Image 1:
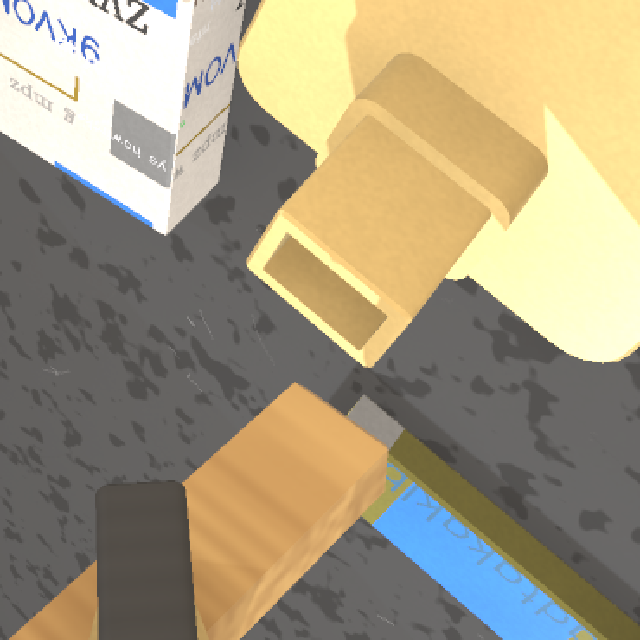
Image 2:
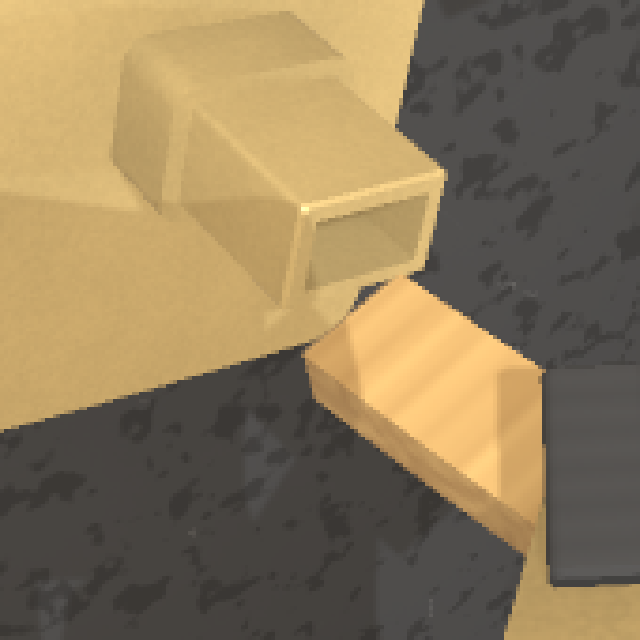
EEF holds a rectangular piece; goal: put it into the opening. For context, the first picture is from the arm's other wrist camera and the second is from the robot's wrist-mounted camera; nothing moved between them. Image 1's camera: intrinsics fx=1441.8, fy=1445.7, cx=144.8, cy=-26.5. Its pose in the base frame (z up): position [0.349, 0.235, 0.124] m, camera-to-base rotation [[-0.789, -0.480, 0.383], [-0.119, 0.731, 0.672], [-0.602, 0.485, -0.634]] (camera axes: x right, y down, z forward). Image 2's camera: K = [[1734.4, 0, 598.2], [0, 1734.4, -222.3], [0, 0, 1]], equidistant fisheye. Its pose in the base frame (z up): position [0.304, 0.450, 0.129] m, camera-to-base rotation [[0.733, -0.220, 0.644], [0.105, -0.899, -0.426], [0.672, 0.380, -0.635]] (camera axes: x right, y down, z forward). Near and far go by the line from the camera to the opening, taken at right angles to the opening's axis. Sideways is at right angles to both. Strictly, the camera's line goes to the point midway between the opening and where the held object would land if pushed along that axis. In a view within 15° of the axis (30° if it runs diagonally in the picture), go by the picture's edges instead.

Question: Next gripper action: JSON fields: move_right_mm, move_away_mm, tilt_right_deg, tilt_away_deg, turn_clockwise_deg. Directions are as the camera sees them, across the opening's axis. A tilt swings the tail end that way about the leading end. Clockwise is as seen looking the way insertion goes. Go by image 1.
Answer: {"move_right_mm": -9.4, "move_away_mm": -0.6, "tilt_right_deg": 8, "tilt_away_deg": -2, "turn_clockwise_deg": 22}

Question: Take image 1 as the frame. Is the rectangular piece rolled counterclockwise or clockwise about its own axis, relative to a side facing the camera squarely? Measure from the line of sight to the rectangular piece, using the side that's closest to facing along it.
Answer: Counterclockwise
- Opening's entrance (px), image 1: (323, 292)
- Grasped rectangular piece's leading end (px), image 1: (344, 431)
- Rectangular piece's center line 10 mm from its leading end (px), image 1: (272, 499)
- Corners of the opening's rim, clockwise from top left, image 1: (286, 231), (388, 316), (359, 351), (262, 269)
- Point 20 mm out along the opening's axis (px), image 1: (205, 432)
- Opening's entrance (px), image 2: (367, 241)
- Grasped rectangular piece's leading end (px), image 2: (351, 331)
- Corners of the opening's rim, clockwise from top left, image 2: (317, 222), (430, 192), (414, 259), (303, 292)
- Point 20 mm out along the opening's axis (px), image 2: (517, 376)
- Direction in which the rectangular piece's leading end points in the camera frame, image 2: [-0.77, -0.34, 0.54]
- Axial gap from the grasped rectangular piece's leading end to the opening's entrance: 10 mm
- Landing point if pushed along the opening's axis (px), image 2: (279, 261)
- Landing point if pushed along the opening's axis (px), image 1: (398, 359)
